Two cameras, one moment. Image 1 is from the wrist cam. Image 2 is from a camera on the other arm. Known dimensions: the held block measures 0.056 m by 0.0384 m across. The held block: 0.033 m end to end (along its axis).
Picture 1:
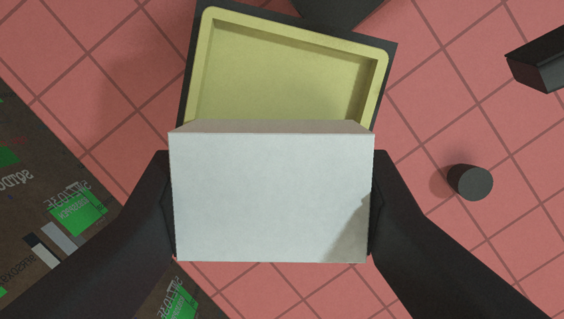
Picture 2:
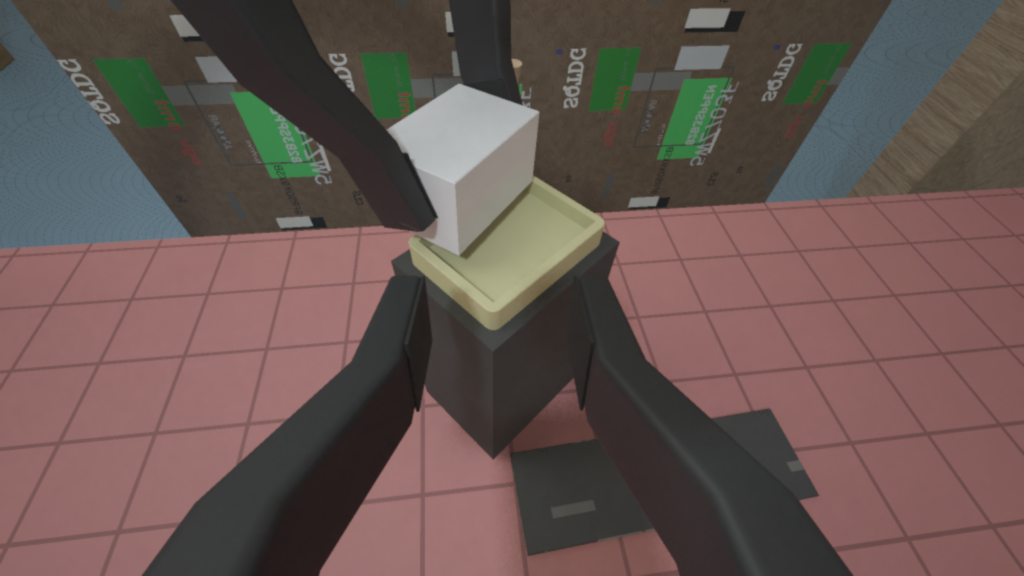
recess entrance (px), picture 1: (283, 98)
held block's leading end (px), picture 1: (274, 170)
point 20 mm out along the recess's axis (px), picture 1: (285, 102)
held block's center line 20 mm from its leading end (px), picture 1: (272, 186)
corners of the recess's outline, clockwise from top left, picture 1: (212, 17), (378, 59), (346, 171), (191, 136)
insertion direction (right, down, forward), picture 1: [-0.03, -0.23, 0.97]
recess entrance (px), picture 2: (509, 230)
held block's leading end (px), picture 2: (460, 198)
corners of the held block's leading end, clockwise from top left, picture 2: (380, 217), (461, 153), (532, 181), (459, 256)
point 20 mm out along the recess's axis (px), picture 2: (511, 192)
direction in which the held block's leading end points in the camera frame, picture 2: [-0.05, 0.64, 0.76]
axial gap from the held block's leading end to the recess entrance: 2 mm
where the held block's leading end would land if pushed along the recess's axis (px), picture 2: (460, 202)
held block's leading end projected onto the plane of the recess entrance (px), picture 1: (274, 168)

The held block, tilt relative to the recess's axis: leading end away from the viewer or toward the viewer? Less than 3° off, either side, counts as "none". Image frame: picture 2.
none

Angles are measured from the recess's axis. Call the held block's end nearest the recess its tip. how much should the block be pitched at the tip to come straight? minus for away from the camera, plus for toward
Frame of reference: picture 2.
-2.0°

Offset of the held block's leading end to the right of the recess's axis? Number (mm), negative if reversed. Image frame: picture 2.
-20

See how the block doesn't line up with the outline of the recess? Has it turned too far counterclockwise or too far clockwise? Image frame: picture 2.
counterclockwise

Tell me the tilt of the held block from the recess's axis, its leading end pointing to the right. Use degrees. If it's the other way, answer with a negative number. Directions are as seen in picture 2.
-1.2

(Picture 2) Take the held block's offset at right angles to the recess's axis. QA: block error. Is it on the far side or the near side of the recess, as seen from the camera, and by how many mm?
Far side, 17 mm

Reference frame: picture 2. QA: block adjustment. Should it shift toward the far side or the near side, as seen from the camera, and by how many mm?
Near side, 17 mm
